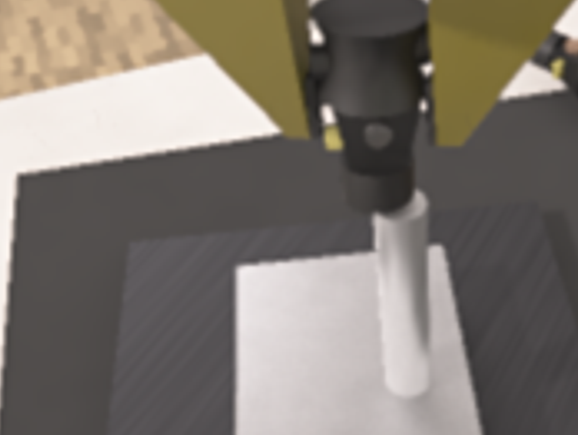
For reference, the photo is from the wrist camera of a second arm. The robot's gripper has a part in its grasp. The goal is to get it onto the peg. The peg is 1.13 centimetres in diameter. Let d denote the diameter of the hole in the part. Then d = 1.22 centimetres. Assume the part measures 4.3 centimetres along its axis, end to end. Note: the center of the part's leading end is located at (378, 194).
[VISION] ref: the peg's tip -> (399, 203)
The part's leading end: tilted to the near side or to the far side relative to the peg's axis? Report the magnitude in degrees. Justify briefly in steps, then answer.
Leading end at (378, 194)
30 mm back along its center line: (373, 69)
If it were straight, that would be at (371, 76)
The difference has a component of 7.4 px to the far side
At about 2.8 px/mm, that's 7.4 / 2.8 = 2.6 mm
Its tail end leans asin(2.6 / 30) = 5° that way, so its leading end points to the near side
Answer: 5° to the near side
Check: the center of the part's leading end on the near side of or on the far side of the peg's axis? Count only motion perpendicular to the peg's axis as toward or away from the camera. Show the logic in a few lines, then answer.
Leading end at (378, 194), peg at (399, 203)
Gap along the axis ≈ 1.5 mm
Pushed straight on, it lands at (379, 199)
Its miss has a component of 5.4 px to the far side
Scale that way ≈ 3.01 px/mm
Offset = 5.4 / 3.01 = 1.8 mm
Answer: far side
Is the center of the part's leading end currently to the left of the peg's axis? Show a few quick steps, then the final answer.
Leading end at (378, 194), peg at (399, 203)
Gap along the axis ≈ 1.5 mm
Pushed straight on, it lands at (379, 199)
Its miss has a component of 20.2 px left
Scale that way ≈ 4.69 px/mm
Offset = 20.2 / 4.69 = 4.3 mm
Answer: yes
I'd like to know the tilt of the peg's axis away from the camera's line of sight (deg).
50
